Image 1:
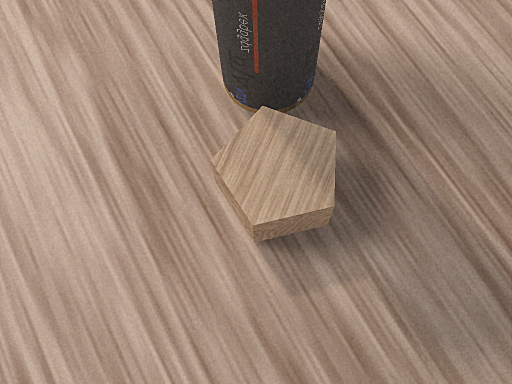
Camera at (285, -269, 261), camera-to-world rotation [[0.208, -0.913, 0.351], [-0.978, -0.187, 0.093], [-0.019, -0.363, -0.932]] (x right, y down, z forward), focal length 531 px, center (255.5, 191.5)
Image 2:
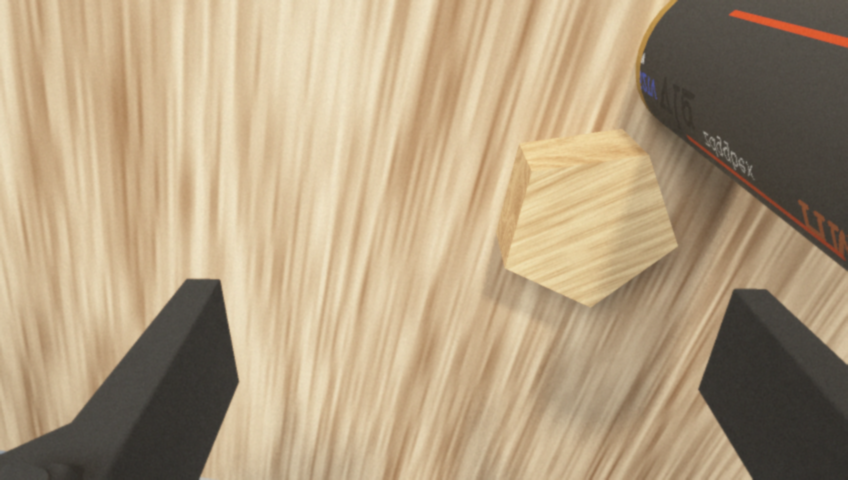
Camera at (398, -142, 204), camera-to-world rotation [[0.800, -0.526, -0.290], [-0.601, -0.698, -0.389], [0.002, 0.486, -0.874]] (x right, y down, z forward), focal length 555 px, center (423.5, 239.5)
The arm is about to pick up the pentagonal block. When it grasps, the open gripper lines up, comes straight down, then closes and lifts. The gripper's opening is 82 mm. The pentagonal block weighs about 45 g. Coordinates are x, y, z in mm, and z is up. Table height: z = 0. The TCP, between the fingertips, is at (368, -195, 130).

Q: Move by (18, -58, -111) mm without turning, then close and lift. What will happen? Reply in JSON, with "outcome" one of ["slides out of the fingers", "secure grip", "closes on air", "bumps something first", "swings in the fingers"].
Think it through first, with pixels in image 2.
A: Open fingertips: (468, 221) and (685, 225)
Their height above the table: 18 mm
Way in: clear.
The fingers overlap it by 10 mm from their tips.
Width at the pads: 61 mm
Once gripped, the pads press on it about 5° from head-on.
Weight: about 45 g
Center of mass: (580, 215), 2 mm horizontally from the middle of where it's gripped
The pads can hold that.
Answer: {"outcome": "secure grip"}

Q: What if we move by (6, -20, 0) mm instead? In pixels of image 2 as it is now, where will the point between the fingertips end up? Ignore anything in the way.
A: (565, 392)

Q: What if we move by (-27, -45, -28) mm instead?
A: (476, 427)

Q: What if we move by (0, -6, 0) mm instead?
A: (494, 360)

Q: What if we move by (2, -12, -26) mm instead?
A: (504, 293)

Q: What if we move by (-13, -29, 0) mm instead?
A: (504, 462)

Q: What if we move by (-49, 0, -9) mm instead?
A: (275, 422)

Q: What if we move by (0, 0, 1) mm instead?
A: (474, 340)
